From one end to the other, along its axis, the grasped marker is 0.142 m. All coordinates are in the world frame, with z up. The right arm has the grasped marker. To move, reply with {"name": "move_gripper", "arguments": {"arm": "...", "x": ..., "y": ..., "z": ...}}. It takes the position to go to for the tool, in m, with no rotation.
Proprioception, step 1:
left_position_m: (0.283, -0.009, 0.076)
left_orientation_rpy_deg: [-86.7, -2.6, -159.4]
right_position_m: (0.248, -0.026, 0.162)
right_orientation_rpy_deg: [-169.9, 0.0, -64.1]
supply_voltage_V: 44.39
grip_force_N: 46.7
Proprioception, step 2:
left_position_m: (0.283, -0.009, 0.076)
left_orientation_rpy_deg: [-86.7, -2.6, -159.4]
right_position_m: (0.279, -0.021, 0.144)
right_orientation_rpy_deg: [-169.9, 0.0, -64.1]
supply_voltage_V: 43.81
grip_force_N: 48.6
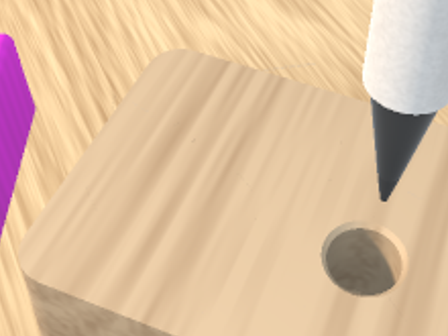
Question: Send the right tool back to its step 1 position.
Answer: {"name": "move_gripper", "arguments": {"arm": "right", "x": 0.248, "y": -0.026, "z": 0.162}}
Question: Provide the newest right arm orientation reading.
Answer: [-169.9, 0.0, -64.1]
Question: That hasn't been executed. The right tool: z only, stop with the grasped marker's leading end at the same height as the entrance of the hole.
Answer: {"name": "move_gripper", "arguments": {"arm": "right", "x": 0.279, "y": -0.021, "z": 0.126}}
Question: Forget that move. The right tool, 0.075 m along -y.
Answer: {"name": "move_gripper", "arguments": {"arm": "right", "x": 0.279, "y": -0.096, "z": 0.144}}
